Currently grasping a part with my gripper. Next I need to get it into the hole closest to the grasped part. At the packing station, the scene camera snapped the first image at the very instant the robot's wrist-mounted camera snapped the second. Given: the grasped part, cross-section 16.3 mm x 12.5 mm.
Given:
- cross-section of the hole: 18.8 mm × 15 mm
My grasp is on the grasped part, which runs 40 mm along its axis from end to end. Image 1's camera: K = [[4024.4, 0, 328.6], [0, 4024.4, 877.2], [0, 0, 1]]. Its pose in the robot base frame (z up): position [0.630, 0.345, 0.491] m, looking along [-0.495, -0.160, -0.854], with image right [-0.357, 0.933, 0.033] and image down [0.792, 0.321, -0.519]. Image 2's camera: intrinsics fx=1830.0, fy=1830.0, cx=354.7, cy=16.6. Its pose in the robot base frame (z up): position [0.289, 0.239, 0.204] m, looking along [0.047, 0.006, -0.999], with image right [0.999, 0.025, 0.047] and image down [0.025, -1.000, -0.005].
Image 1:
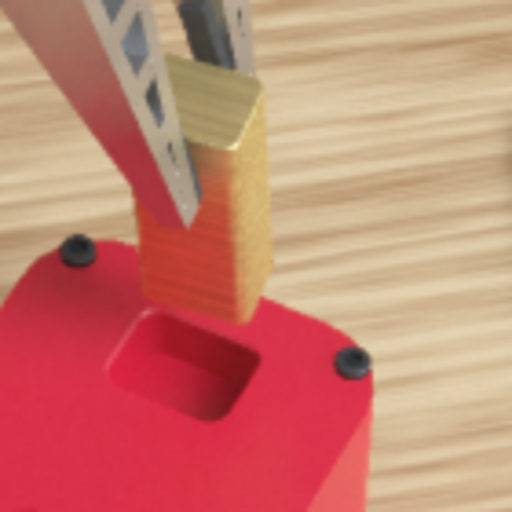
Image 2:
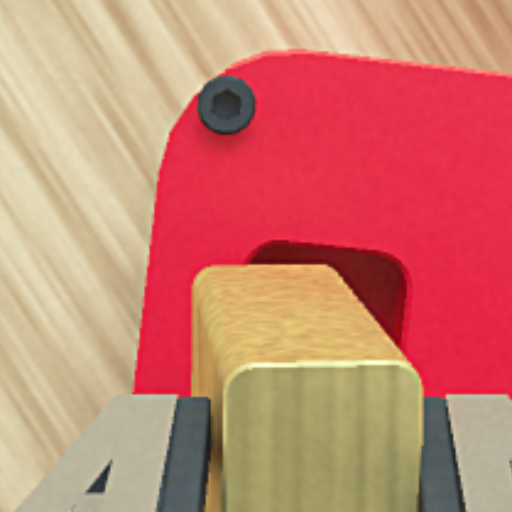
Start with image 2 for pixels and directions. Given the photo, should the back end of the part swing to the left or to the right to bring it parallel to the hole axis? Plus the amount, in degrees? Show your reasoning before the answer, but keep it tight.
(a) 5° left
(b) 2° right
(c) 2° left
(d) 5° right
Tip at (266, 361)
30 mm back along its center line: (305, 451)
If it were straight, that would be at (265, 442)
The difference has a component of 39.4 px to the right
At about 14.79 px/mm, that's 39.4 / 14.79 = 2.7 mm
Its back end leans asin(2.7 / 30) = 5° that way, so its tip points to the left
So: a
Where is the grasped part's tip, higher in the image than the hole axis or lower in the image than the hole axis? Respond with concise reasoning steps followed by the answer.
Tip at (266, 361), hole at (318, 352)
Gap along the axis ≈ 14.6 mm
Pushed straight in, it lands at (266, 332)
Its miss has a component of 20.5 px toward the top of the picture
Scale that way ≈ 10.88 px/mm
Offset = 20.5 / 10.88 = 1.9 mm
So: Higher
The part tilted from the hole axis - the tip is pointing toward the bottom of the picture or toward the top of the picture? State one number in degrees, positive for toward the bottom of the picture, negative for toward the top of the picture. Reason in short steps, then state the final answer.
Tip at (266, 361)
30 mm back along its center line: (305, 451)
If it were straight, that would be at (265, 442)
The difference has a component of 9.7 px toward the bottom of the picture
At about 14.8 px/mm, that's 9.7 / 14.8 = 0.7 mm
Its back end leans asin(0.7 / 30) = 1° that way, so its tip points toward the top of the picture
So: -1
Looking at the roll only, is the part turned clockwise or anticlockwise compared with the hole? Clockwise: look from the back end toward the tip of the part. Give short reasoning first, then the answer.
Across its tip, its midline runs from (191, 362) to (340, 359)
Matched to the hole, that would run from (192, 354) to (339, 367)
So it's rolled about 6° anticlockwise
So: Anticlockwise
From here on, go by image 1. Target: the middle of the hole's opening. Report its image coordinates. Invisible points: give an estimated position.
(183, 364)
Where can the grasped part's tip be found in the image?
(207, 278)
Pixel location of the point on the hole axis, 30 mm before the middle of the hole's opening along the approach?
(183, 227)
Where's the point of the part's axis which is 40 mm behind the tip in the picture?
(194, 100)
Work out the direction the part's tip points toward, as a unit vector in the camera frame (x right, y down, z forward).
[0.02, 0.45, 0.89]
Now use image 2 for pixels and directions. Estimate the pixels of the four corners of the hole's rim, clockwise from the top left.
(249, 241), (411, 259), (387, 462), (225, 445)
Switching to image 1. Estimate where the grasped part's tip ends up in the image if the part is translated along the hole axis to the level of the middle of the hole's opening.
(207, 343)
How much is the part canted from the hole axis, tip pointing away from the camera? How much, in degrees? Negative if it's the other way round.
4
